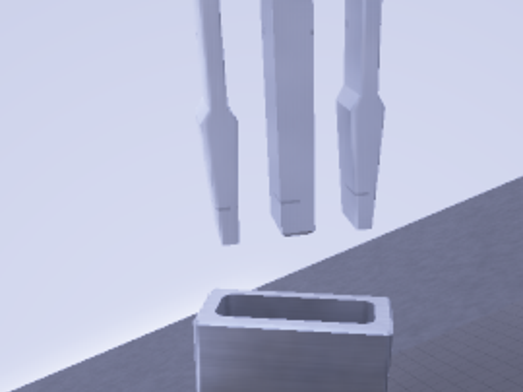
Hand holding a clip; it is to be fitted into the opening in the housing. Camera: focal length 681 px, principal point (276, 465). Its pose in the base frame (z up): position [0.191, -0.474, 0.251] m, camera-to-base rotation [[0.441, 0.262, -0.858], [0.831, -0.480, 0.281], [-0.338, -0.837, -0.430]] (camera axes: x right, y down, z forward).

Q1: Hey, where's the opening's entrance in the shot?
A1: (296, 308)
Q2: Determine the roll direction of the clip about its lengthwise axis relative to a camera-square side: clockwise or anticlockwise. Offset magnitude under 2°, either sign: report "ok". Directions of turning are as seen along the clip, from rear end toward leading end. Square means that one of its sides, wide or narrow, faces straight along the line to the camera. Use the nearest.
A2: anticlockwise
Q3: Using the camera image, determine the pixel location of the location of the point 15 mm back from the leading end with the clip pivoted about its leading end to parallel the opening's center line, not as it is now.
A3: (296, 65)
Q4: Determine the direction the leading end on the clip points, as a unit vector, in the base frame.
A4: [-0.32, -0.16, -0.94]
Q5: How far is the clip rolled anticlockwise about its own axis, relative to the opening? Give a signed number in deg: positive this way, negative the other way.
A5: +17
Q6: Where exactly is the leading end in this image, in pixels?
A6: (292, 226)
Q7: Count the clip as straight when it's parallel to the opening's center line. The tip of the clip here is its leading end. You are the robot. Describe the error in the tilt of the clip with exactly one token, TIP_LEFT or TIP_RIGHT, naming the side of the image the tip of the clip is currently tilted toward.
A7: TIP_RIGHT
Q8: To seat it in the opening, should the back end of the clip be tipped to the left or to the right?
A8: right
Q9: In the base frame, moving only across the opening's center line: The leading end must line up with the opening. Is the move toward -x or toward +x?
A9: -x
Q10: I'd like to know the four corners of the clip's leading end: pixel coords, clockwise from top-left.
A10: (215, 224), (356, 209), (373, 228), (222, 245)
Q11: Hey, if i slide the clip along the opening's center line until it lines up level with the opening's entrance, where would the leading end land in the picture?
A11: (289, 325)
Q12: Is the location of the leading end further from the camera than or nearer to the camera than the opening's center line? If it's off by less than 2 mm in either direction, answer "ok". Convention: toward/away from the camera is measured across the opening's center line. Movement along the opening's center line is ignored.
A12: nearer
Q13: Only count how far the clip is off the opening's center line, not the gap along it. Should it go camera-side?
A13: No.
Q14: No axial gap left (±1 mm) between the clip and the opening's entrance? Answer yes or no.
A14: no
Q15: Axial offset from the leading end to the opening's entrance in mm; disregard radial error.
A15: 11 mm
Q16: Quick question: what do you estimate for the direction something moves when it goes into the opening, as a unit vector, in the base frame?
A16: [-0.26, -0.26, -0.93]
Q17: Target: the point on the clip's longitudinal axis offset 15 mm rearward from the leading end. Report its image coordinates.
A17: (287, 67)
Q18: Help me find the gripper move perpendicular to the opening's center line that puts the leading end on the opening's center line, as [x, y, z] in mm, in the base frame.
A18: [-4.4, 3.5, 0.3]
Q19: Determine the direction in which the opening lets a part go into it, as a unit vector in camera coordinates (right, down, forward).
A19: [-0.01, 0.84, 0.55]
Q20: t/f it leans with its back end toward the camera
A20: true
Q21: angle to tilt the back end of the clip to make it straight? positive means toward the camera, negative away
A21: -6°
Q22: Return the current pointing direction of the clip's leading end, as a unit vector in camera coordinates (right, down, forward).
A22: [0.04, 0.78, 0.63]
